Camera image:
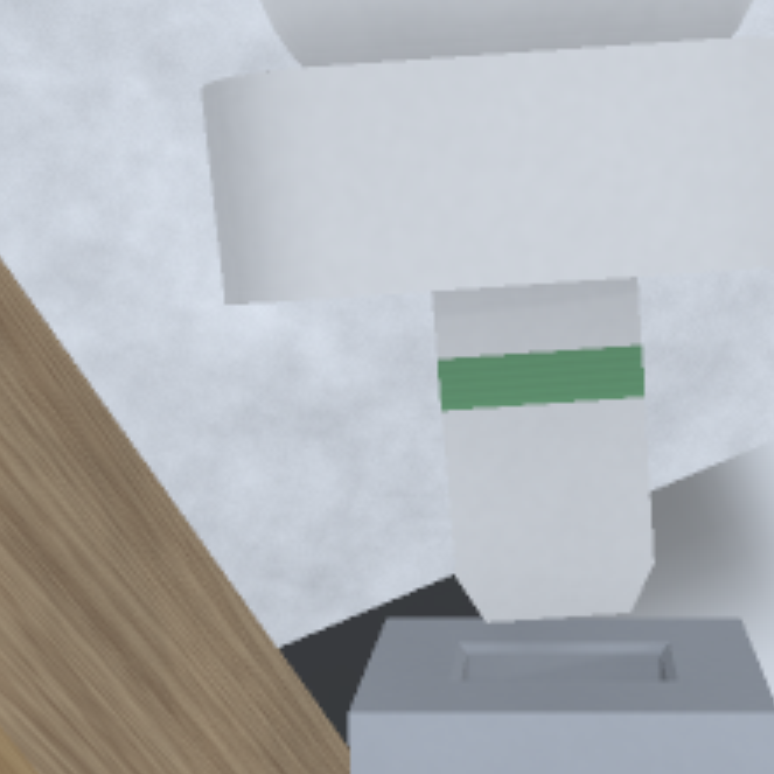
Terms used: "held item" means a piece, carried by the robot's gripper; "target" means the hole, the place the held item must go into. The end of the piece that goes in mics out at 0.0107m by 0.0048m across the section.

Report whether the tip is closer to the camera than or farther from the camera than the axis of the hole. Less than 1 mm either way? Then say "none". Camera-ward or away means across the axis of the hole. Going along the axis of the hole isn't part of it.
Closer
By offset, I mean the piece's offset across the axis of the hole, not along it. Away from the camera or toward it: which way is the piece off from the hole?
toward
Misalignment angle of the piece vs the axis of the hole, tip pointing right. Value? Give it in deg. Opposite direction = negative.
4
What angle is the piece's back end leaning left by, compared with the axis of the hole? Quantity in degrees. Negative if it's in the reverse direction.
4
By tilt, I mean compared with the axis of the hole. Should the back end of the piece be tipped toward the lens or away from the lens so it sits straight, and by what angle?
Toward the lens, 3°
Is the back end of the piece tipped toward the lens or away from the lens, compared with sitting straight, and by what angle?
Away from the lens, 3°
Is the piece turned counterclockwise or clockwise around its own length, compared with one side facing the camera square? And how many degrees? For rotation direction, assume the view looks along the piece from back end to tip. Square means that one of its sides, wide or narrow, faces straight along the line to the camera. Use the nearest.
0°
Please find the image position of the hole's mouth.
(563, 660)
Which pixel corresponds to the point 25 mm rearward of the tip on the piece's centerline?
(525, 147)
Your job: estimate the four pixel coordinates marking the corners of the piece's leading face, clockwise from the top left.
(489, 607), (627, 597), (630, 612), (486, 622)
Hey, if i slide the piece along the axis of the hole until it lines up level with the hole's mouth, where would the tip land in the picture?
(558, 678)
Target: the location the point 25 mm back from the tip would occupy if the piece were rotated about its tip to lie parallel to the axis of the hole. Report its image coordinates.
(557, 144)
